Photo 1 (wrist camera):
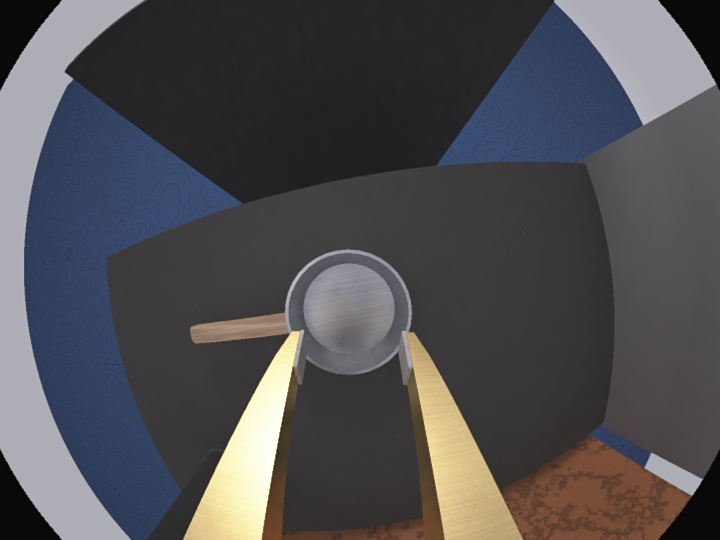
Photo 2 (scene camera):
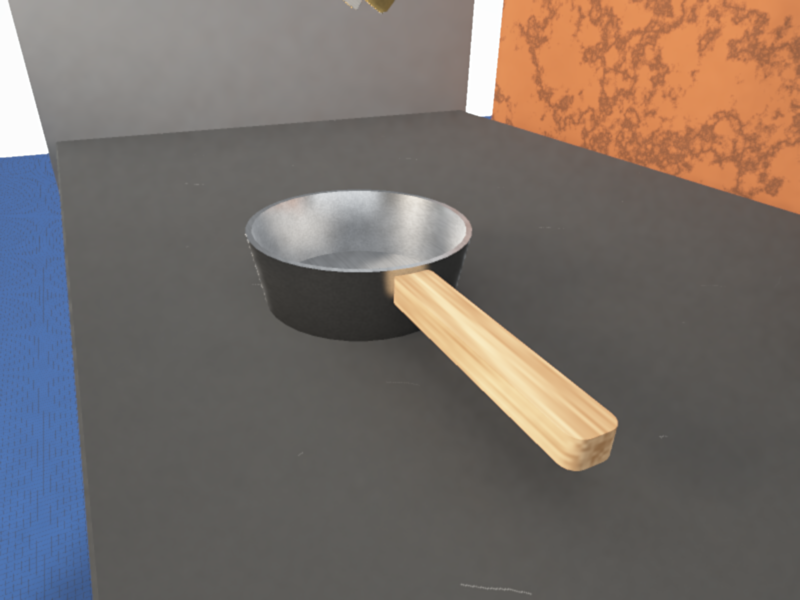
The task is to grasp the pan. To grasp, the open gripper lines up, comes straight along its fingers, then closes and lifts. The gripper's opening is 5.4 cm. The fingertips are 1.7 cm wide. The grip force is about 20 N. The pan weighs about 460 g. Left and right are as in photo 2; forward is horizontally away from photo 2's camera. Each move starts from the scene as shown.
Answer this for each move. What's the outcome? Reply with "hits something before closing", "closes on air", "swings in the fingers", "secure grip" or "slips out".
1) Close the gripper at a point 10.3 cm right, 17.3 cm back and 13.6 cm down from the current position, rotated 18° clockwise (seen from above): slips out
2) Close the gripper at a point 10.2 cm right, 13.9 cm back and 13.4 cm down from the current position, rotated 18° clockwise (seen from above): hits something before closing
